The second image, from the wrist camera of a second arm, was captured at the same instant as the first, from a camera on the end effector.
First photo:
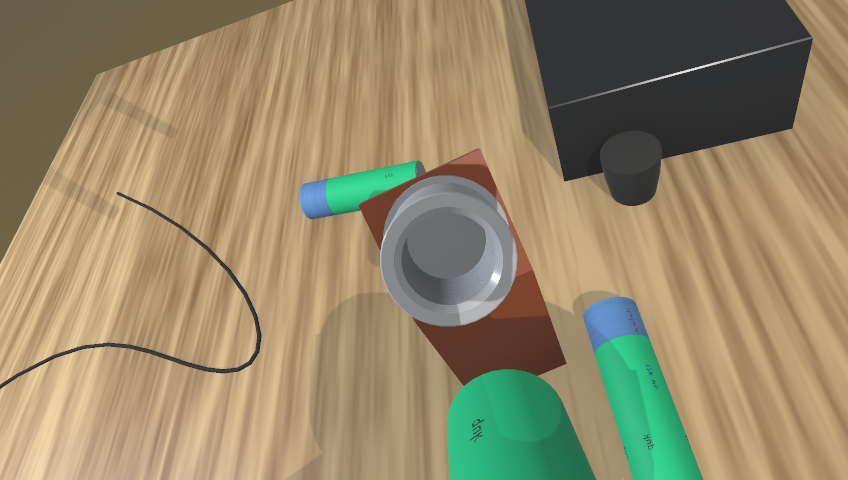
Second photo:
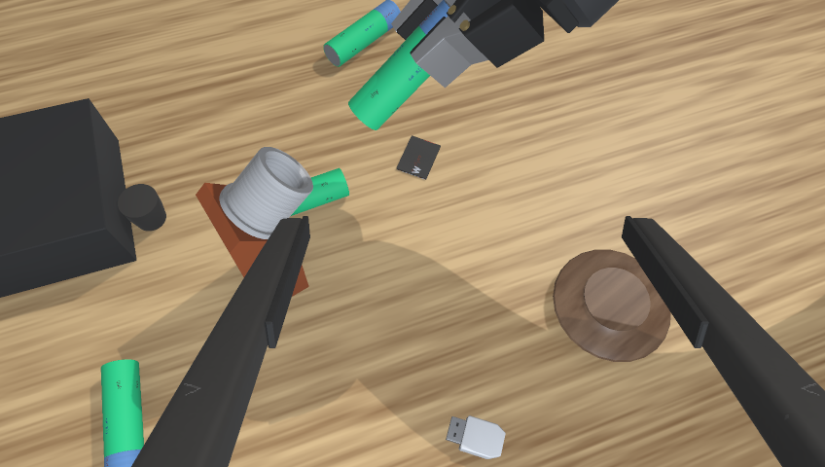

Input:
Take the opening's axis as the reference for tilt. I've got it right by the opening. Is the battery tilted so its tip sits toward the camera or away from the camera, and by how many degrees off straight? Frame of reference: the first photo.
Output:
Tip toward the camera, 3.6°
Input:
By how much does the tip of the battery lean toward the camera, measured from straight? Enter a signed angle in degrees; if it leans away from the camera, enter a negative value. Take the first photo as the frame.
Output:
3.6°
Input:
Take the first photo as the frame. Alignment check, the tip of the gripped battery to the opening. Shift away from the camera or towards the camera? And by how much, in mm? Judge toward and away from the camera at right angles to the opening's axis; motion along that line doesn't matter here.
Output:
21.0 mm towards
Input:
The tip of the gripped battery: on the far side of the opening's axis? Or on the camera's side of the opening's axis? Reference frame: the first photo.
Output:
Far side
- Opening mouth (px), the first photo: [448, 261]
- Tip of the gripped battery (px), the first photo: [506, 422]
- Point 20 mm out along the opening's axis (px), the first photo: [450, 281]
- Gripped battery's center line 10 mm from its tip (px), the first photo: [514, 457]
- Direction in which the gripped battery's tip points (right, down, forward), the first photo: [0.01, -0.24, 0.97]
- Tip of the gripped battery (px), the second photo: [362, 116]
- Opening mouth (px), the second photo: [286, 169]
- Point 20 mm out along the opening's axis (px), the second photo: [309, 142]
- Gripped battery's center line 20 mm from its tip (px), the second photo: [388, 88]
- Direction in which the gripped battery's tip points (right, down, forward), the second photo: [-0.70, 0.64, 0.34]
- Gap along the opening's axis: 43.7 mm
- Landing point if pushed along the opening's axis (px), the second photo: [313, 173]
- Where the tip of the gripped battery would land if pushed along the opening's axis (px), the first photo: [485, 337]
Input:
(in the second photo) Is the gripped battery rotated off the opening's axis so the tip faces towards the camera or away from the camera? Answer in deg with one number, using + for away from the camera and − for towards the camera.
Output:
-2.3
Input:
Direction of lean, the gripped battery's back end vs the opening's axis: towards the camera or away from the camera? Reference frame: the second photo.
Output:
Away
